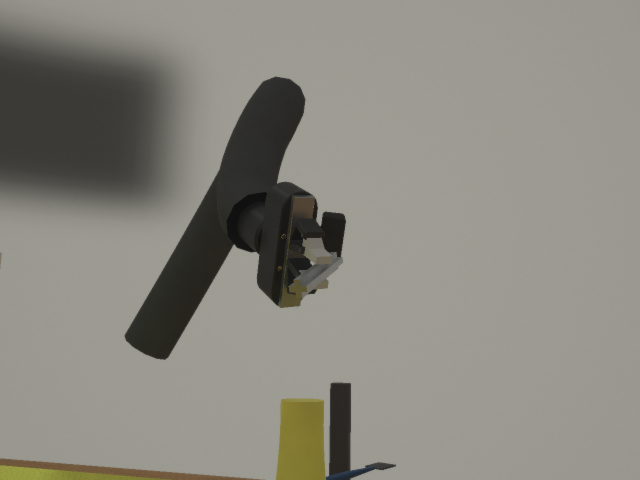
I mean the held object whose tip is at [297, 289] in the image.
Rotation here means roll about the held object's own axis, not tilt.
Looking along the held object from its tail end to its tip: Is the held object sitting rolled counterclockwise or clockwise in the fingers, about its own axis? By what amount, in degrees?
17 degrees clockwise

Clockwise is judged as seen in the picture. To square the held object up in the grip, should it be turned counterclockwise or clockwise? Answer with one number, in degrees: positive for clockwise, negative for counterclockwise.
17

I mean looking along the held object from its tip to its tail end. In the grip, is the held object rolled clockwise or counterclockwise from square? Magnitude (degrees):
17 degrees counterclockwise

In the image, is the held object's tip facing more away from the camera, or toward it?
Toward
